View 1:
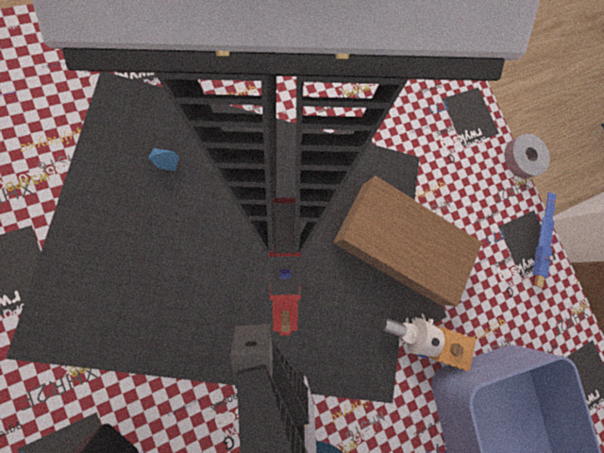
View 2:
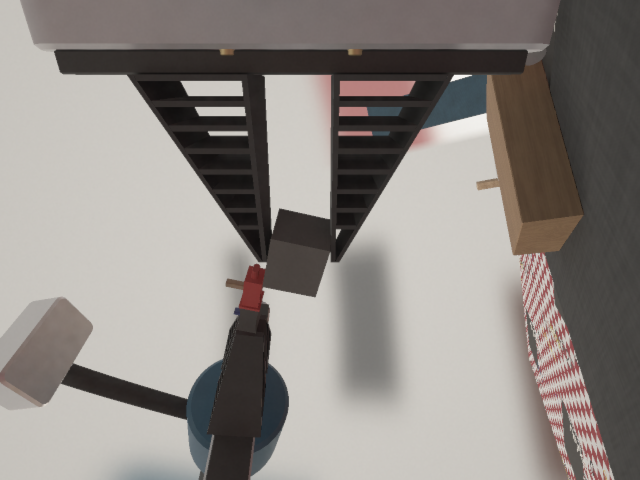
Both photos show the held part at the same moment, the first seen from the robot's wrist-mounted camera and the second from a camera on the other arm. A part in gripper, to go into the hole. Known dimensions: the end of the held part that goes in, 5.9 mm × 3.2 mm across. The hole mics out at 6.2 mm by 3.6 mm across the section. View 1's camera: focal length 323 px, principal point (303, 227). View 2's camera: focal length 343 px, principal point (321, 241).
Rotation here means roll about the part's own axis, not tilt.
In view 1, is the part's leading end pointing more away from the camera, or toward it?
away

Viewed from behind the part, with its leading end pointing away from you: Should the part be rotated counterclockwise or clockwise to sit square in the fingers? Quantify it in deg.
clockwise, 5°

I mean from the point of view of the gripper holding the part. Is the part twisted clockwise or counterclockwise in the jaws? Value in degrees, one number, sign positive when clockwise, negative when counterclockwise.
-5

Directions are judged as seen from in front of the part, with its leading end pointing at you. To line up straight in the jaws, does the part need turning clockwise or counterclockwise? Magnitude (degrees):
counterclockwise, 5°
